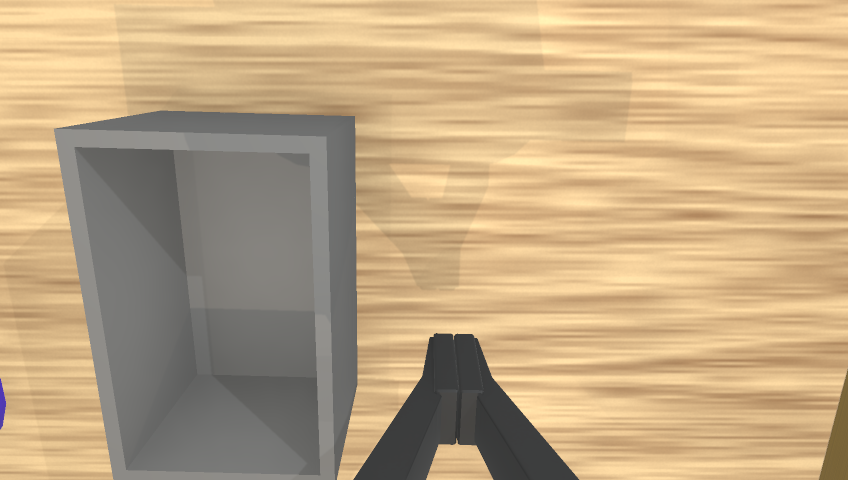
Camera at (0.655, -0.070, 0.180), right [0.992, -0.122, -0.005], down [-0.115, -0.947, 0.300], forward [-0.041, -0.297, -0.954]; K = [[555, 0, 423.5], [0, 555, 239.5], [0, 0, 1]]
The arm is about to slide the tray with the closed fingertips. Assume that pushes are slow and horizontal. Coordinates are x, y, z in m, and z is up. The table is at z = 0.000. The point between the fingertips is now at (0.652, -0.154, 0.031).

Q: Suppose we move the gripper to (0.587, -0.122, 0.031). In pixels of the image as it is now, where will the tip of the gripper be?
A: (216, 283)

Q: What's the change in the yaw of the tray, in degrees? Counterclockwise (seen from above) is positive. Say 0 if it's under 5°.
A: 0

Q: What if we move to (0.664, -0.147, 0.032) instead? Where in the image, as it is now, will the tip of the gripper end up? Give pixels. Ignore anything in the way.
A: (490, 331)

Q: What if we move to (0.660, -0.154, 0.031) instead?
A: (478, 354)
